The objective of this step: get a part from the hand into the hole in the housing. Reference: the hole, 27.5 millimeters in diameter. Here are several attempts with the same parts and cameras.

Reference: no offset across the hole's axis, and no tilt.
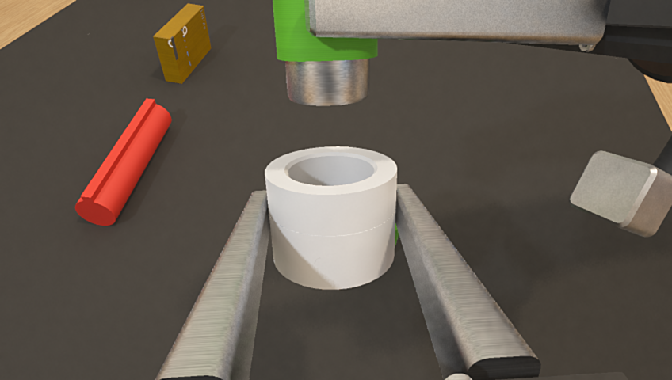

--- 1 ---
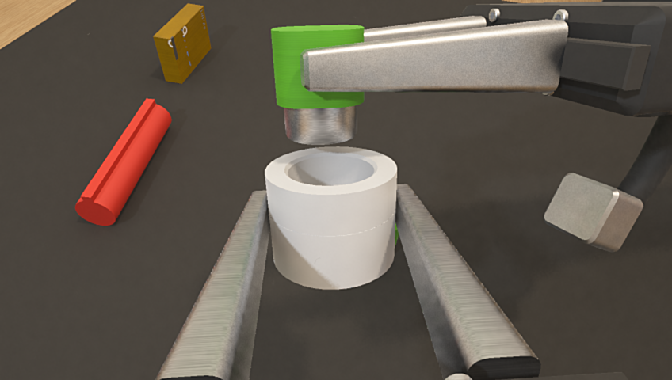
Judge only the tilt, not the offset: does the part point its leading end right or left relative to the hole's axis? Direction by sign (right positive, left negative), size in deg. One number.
0
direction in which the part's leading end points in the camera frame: [0.02, 0.91, 0.40]

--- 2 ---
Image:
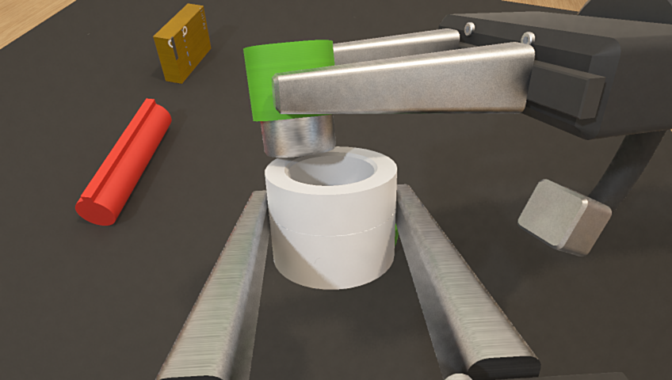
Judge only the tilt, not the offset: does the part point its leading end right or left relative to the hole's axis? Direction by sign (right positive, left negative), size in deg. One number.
3
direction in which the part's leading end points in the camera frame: [0.09, 0.97, 0.24]

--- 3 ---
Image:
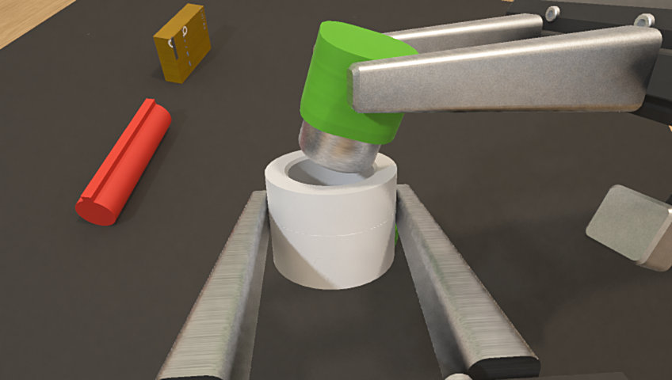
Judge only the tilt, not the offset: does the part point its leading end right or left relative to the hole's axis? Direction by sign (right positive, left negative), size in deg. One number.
-17
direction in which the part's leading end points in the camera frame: [-0.28, 0.78, 0.56]

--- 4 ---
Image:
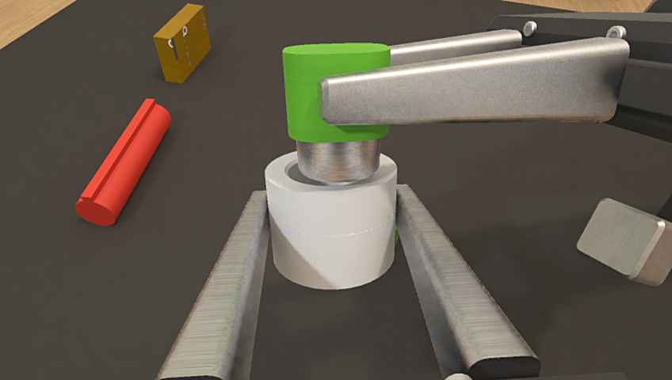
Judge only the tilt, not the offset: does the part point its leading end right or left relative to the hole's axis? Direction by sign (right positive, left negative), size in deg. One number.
0
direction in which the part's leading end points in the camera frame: [0.03, 0.92, 0.40]

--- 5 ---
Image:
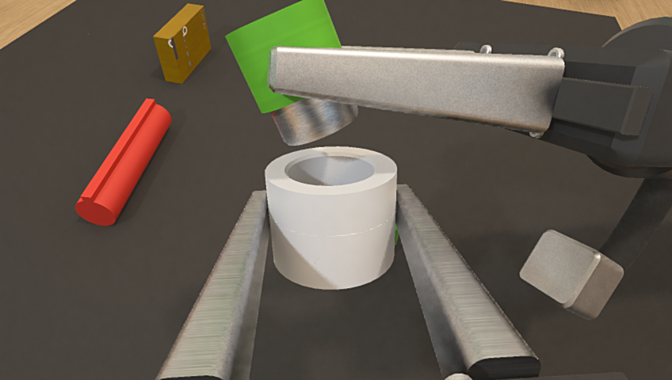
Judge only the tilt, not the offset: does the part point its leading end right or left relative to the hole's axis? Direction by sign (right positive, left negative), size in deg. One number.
21
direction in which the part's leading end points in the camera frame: [0.37, 0.86, 0.34]
